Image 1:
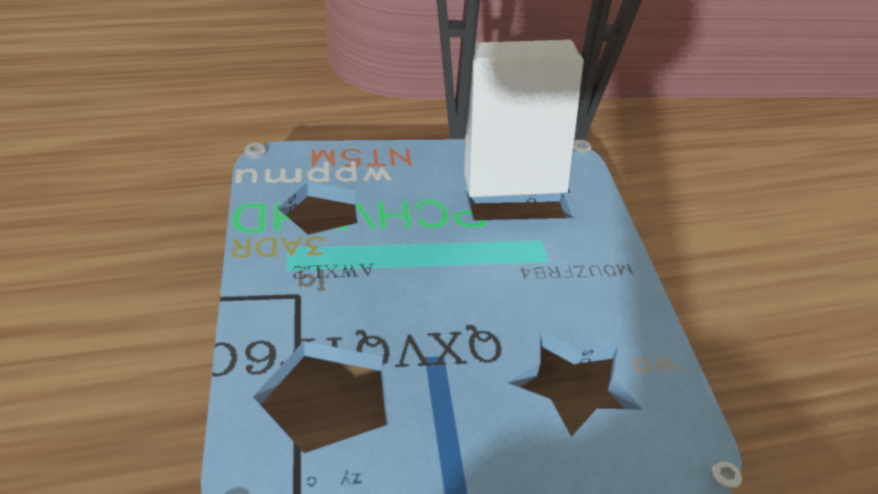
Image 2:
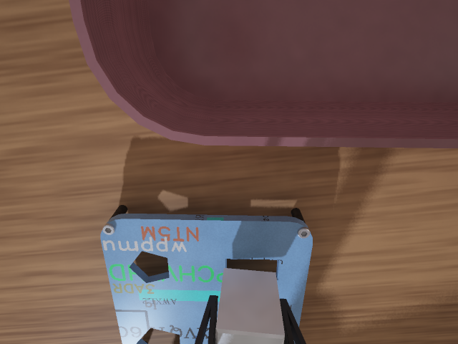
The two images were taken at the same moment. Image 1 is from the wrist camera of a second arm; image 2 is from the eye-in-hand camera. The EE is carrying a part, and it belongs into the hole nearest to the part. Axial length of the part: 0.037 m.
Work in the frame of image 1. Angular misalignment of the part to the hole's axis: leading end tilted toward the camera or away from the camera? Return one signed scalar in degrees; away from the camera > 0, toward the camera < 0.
-5
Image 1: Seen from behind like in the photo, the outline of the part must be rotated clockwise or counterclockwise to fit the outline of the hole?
counterclockwise
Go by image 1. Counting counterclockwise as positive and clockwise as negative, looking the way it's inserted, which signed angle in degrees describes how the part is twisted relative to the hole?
-2°
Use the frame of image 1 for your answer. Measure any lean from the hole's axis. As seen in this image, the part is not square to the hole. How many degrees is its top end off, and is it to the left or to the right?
5 degrees, to the left
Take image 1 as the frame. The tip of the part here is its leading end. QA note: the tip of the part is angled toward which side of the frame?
Right
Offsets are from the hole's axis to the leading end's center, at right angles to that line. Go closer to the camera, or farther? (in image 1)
Farther.
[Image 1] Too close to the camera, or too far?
Too close.
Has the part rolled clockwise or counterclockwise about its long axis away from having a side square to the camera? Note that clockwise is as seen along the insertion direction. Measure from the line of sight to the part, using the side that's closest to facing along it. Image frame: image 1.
Counterclockwise
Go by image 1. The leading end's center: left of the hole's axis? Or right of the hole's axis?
Left
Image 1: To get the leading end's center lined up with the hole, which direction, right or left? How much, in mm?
Right, 2.1 mm
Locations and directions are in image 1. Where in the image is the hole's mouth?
(519, 202)
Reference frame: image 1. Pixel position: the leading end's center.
(514, 185)
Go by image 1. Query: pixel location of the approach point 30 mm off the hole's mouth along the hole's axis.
(538, 105)
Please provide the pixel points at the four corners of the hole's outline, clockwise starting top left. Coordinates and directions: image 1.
(467, 189), (562, 187), (573, 216), (474, 219)
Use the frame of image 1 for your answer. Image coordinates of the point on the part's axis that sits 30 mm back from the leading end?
(522, 77)
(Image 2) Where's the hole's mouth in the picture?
(252, 269)
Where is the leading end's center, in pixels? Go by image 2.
(248, 278)
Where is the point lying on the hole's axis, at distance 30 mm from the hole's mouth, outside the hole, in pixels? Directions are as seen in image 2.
(257, 322)
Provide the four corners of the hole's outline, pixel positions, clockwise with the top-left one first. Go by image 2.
(226, 259), (279, 260), (277, 279), (226, 278)
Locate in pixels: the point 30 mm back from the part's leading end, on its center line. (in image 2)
(249, 329)
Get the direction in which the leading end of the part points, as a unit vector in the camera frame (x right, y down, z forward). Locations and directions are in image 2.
[0.07, -0.30, 0.95]
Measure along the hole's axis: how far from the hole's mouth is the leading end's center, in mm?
5.8 mm
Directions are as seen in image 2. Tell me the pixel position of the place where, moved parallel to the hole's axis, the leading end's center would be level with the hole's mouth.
(248, 269)
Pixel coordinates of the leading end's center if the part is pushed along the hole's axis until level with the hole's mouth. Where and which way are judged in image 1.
(511, 203)
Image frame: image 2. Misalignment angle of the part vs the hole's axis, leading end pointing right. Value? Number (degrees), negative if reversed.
3
